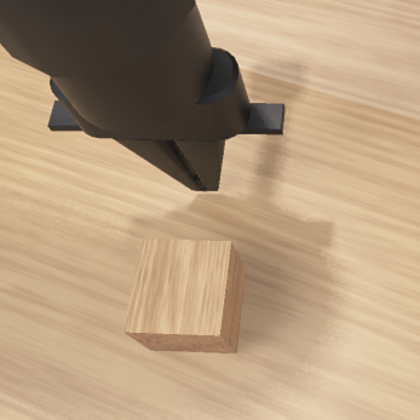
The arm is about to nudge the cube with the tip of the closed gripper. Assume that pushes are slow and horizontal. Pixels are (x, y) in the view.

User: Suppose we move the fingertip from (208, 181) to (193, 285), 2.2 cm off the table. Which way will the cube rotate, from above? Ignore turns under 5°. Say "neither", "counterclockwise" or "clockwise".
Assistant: neither
